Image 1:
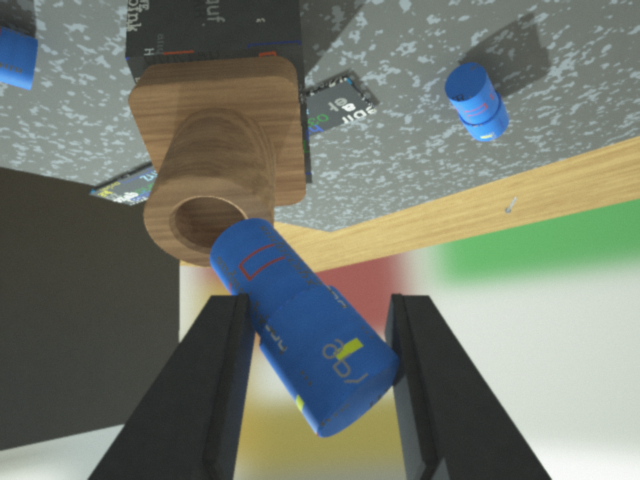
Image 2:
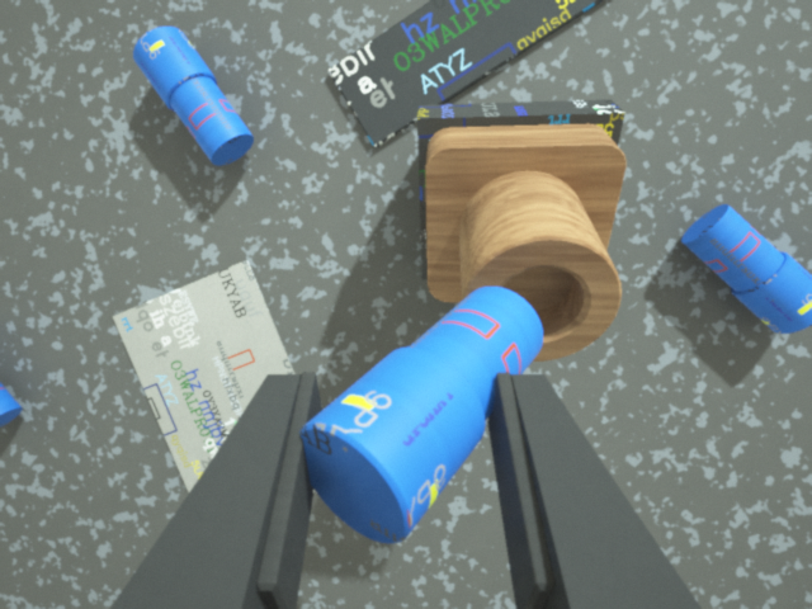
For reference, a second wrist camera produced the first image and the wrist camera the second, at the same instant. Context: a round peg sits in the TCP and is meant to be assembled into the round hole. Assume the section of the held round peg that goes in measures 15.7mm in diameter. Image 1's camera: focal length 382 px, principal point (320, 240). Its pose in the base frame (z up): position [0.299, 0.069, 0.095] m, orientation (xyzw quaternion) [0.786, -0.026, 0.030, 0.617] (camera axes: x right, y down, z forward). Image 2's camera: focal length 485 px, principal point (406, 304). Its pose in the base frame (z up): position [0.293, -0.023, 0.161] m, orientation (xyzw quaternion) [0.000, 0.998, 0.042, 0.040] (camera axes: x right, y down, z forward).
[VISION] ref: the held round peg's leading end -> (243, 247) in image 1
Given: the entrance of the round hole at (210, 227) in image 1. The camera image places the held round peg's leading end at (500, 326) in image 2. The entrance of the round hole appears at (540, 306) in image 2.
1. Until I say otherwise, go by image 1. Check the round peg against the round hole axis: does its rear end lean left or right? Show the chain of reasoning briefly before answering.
Tip at (243, 247)
30 mm back along its center line: (325, 351)
If it were straight, that would be at (229, 379)
The difference has a component of 92.1 px right
At about 5.85 px/mm, that's 92.1 / 5.85 = 15.7 mm
Its rear end leans asin(15.7 / 30) = 32° that way, so its tip points left
Answer: Right
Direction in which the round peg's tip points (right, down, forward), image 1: [-0.59, -0.60, 0.54]
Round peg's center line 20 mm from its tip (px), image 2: (439, 390)
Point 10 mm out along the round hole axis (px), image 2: (549, 341)
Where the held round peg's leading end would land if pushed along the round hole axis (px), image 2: (497, 303)
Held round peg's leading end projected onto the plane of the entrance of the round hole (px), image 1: (245, 226)
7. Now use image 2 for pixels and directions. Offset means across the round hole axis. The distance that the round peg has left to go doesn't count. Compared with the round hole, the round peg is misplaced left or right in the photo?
Left
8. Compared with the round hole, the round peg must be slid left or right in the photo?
Right
